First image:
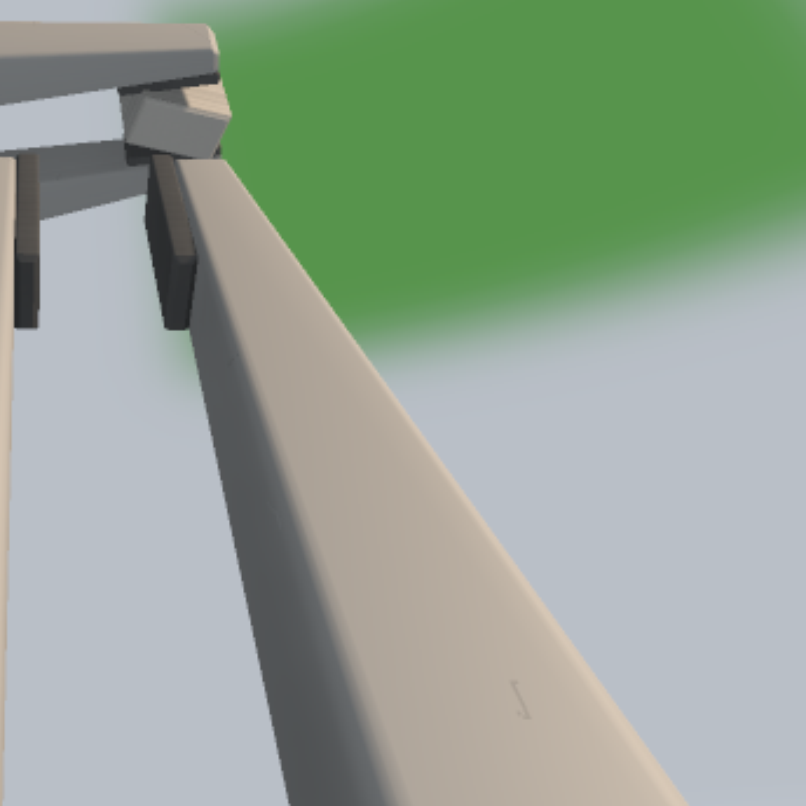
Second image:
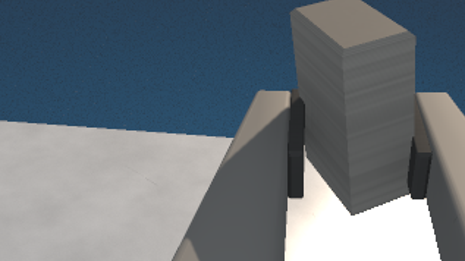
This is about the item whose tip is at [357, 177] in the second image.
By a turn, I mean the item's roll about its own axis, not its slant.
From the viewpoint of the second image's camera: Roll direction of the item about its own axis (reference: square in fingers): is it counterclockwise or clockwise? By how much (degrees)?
24 degrees counterclockwise
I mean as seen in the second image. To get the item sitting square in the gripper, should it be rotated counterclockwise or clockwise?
clockwise
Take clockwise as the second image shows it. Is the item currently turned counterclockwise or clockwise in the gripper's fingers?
counterclockwise
